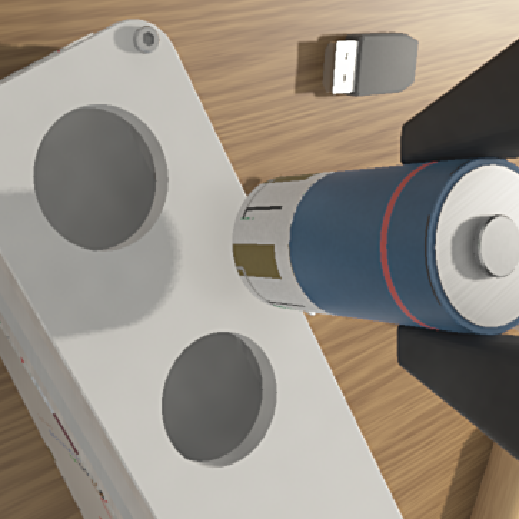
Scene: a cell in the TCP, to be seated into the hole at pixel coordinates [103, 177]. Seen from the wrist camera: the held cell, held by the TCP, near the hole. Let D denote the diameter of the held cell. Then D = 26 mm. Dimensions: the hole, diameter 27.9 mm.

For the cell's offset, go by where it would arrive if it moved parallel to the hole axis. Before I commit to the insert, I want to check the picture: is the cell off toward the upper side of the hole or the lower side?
It's off toward the lower side in the picture.
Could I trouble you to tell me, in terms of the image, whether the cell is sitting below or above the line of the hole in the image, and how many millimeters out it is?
Below, 14.0 mm
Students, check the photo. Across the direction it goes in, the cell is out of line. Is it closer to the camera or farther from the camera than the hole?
Farther
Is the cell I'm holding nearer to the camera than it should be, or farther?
It's farther than it should be.
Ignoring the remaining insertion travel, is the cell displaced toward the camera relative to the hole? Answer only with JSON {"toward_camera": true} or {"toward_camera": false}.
{"toward_camera": false}
